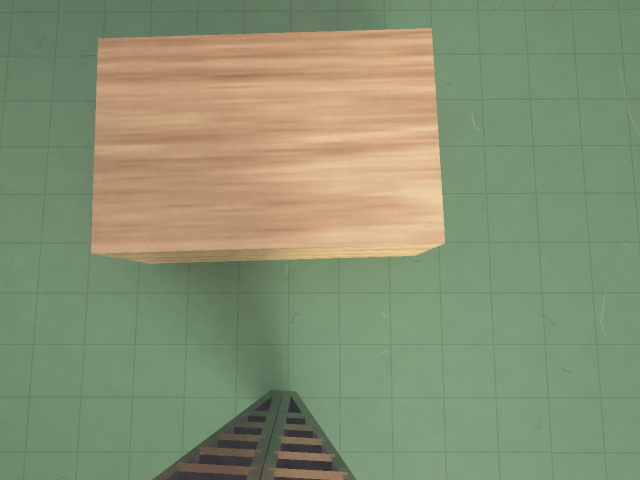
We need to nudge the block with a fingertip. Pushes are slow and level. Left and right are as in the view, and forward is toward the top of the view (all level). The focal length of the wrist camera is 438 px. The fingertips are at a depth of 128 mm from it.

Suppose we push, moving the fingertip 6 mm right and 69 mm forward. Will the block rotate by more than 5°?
Yes.

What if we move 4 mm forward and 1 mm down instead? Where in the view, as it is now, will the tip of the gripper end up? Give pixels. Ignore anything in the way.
[281, 395]
